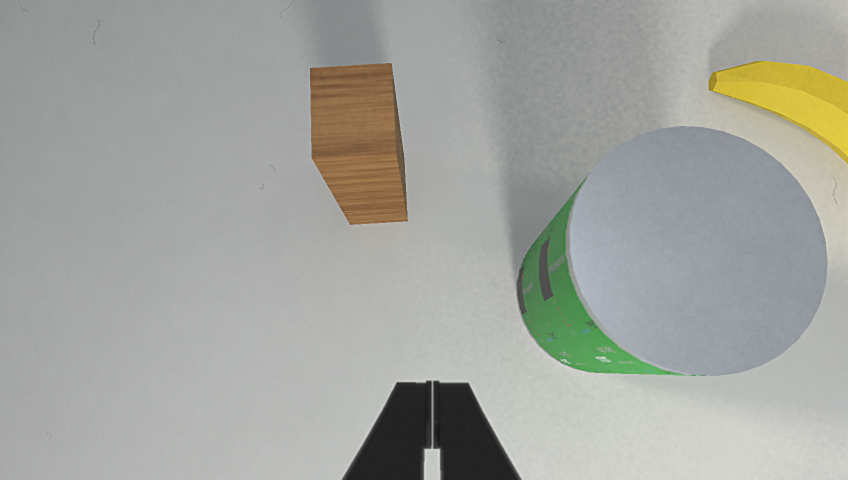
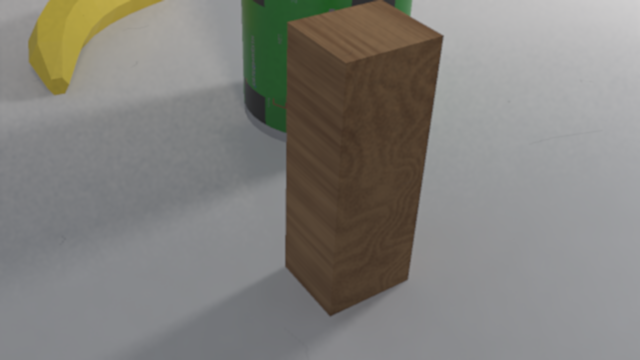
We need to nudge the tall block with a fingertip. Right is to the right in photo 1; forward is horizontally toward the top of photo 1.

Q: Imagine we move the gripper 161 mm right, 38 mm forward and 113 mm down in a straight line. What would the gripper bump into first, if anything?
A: The can
